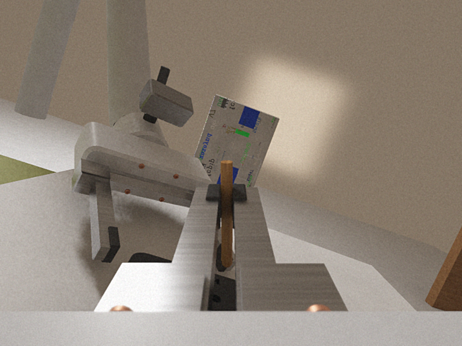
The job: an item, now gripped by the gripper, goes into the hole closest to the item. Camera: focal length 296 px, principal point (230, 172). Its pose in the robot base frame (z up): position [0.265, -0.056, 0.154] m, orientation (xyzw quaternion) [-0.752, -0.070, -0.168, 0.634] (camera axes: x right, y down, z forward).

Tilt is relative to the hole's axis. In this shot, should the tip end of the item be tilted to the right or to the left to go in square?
It should be tilted to the left.
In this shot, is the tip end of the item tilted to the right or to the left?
It's tilted to the right.
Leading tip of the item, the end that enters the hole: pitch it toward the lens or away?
Toward the lens
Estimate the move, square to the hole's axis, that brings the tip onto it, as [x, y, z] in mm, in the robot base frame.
[0.1, -0.4, 0.0]
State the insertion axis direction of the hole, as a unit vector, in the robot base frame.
[0.00, 0.00, -1.00]
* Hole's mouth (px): (215, 298)
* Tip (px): (227, 266)
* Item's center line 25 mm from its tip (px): (226, 220)
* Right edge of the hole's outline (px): (221, 300)
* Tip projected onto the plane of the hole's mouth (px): (215, 297)
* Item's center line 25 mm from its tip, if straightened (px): (244, 220)
